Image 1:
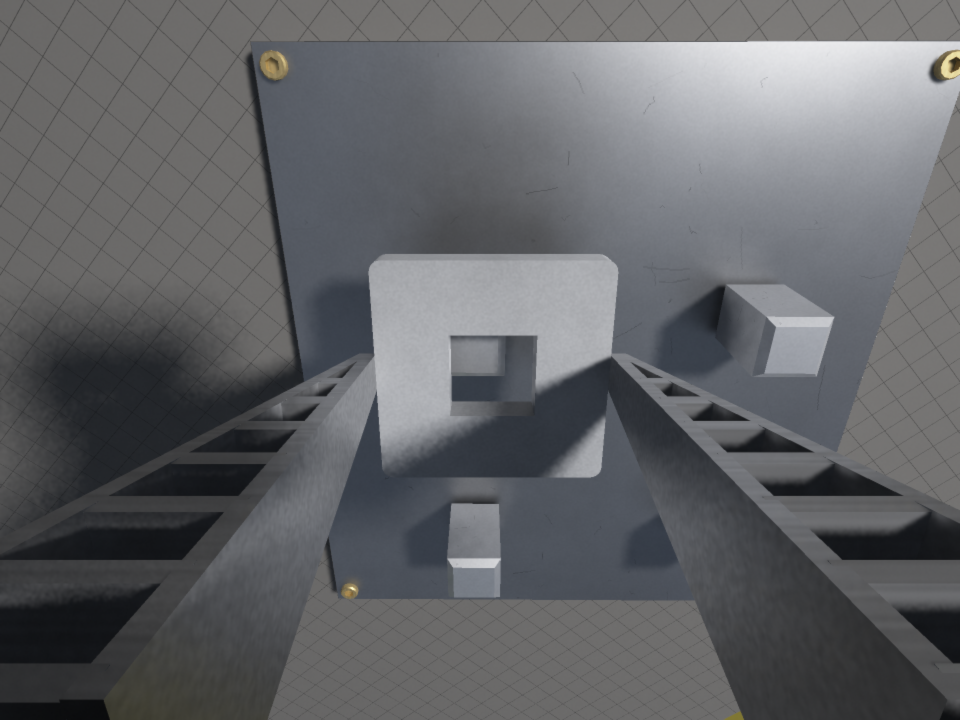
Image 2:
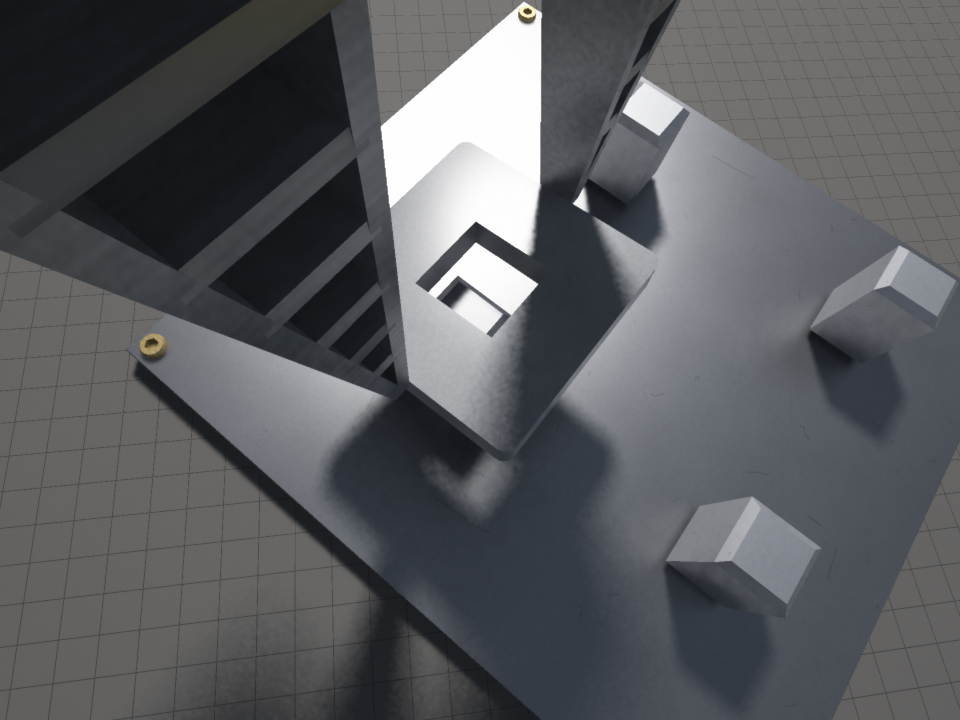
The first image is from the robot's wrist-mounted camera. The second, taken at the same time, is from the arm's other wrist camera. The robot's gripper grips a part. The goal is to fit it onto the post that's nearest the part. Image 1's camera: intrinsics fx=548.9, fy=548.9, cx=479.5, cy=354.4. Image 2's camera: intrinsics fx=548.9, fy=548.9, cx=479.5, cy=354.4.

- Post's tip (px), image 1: (472, 349)
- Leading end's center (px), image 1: (491, 364)
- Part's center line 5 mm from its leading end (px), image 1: (492, 371)
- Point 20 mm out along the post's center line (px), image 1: (470, 387)
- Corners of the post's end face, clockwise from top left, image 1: (445, 326), (498, 326), (497, 372), (447, 372)
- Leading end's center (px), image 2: (483, 296)
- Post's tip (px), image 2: (463, 317)
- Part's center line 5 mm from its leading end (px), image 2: (483, 284)
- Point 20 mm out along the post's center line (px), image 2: (467, 276)
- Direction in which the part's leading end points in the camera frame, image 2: [0.00, 0.40, 0.92]
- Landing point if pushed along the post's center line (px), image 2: (481, 305)
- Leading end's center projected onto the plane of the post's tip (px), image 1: (491, 355)

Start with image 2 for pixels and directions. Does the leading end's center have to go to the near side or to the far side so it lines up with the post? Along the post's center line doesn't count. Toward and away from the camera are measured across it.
Near side

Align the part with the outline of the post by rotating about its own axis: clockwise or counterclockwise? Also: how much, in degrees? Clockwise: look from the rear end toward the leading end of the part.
0 deg

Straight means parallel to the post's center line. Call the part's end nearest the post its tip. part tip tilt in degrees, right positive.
4

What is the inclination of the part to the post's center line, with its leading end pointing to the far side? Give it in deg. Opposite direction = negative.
-3

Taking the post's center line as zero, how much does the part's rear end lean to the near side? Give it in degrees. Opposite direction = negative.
-3
